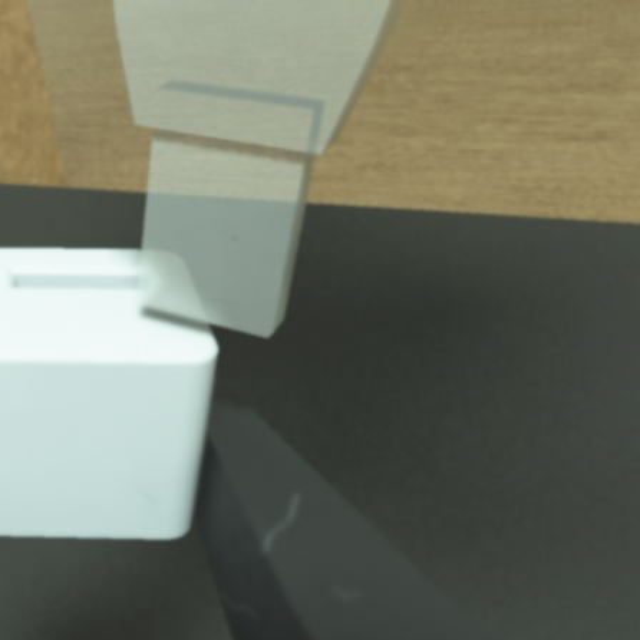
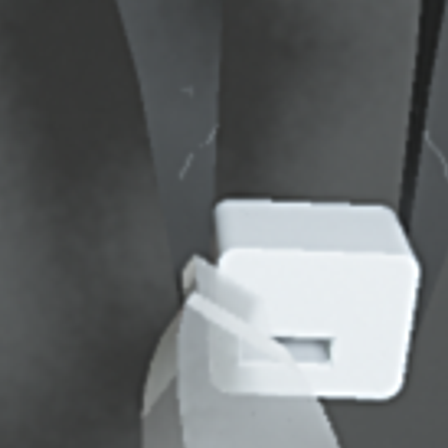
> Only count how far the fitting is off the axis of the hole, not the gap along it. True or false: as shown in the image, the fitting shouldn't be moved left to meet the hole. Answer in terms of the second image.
True
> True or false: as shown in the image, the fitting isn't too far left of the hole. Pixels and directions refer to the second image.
False
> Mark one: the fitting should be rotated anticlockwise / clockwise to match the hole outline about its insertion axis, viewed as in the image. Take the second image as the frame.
anticlockwise
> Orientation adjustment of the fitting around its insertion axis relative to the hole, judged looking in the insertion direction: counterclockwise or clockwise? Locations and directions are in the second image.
counterclockwise
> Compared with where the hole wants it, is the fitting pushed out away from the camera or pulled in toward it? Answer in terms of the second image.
Pulled in
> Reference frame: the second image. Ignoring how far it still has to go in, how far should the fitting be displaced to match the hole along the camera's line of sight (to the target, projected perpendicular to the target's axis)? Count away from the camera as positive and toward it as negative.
+14 mm
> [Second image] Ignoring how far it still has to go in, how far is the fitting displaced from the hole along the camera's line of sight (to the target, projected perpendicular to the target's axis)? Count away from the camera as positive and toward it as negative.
-14 mm
